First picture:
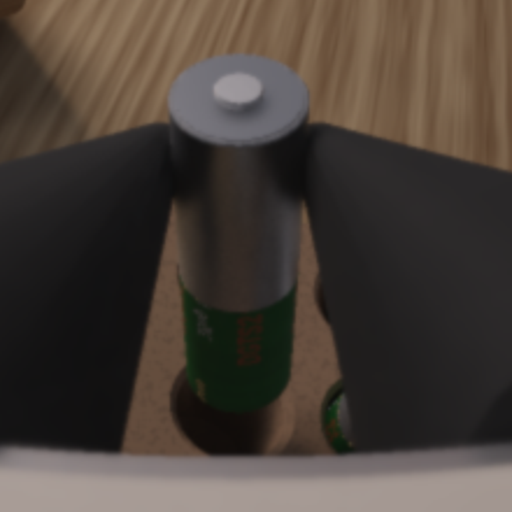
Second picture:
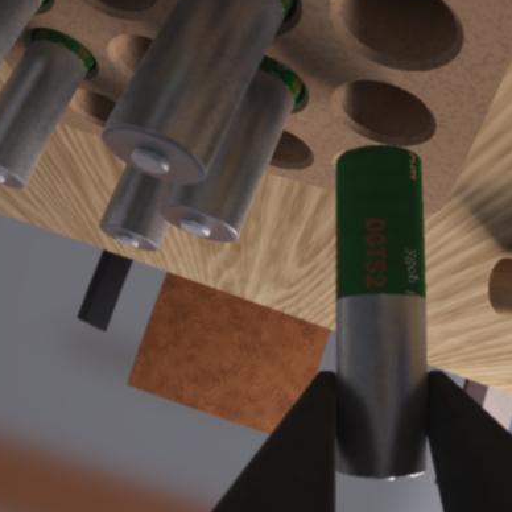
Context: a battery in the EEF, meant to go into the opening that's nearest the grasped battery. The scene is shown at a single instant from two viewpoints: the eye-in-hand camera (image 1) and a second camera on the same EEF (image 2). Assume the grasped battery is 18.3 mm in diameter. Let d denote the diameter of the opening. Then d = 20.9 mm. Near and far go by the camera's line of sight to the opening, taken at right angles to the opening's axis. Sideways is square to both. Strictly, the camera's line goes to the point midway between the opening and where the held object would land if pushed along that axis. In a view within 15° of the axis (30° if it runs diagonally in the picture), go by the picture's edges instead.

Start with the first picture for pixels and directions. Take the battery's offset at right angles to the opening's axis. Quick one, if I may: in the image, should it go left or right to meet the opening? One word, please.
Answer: right
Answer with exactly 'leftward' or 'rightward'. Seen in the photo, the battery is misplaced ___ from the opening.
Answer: leftward
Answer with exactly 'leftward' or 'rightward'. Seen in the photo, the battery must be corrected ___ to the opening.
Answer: rightward
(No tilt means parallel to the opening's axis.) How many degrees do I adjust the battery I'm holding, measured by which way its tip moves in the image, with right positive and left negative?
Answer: -18°
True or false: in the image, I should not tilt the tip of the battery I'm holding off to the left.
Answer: False
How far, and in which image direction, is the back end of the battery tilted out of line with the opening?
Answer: 18° to the left
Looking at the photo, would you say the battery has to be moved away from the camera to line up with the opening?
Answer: No
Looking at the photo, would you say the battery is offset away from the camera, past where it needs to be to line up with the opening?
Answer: Yes
